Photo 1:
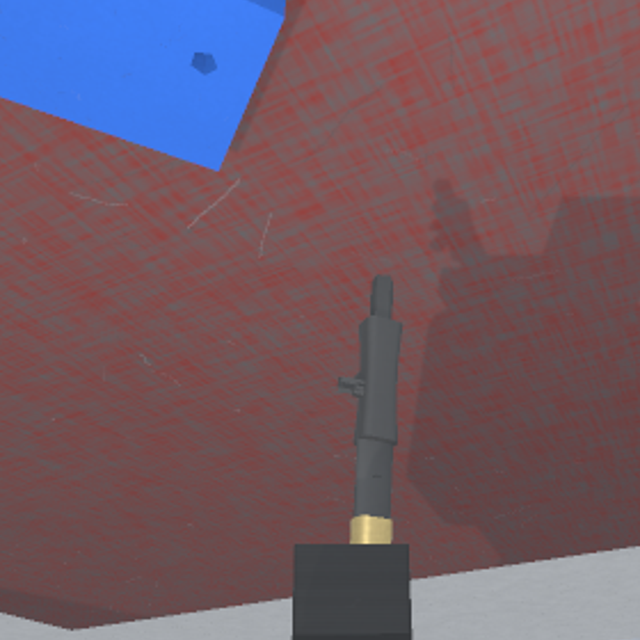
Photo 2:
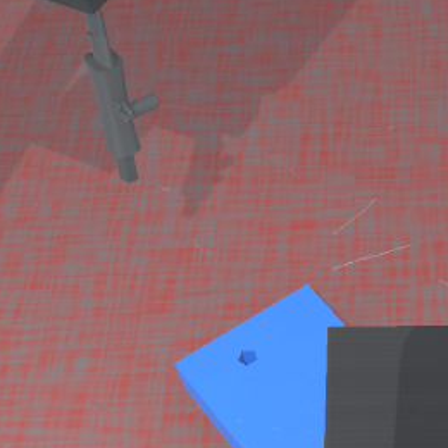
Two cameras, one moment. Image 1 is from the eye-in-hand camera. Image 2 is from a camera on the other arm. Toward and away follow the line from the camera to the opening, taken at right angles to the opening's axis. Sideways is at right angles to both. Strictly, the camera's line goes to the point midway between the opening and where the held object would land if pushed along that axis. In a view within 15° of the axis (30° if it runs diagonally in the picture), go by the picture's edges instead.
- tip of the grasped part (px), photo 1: (382, 279)
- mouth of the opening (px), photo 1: (204, 63)
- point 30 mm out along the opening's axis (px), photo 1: (195, 237)
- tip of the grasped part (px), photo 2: (129, 177)
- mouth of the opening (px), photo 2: (247, 357)
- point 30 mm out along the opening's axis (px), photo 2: (214, 258)
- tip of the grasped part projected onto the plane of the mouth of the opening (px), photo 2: (168, 276)
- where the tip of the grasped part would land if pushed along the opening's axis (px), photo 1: (379, 124)
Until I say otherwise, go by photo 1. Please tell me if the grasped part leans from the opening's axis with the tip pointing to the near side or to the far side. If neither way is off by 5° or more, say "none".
near side
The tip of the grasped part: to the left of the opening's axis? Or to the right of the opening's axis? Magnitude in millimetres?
right, 26.9 mm
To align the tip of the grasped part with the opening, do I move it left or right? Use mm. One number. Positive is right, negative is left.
-26.9
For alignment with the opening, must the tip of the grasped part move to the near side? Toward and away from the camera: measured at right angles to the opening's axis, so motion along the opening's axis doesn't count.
yes
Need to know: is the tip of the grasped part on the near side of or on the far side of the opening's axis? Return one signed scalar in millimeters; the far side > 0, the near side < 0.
8.5
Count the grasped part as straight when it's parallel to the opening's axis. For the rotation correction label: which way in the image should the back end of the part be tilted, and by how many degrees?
Right, 3°
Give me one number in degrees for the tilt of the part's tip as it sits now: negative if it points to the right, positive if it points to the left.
-3°
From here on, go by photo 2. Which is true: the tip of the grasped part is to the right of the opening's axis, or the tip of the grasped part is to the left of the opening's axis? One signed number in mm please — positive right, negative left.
-9.4
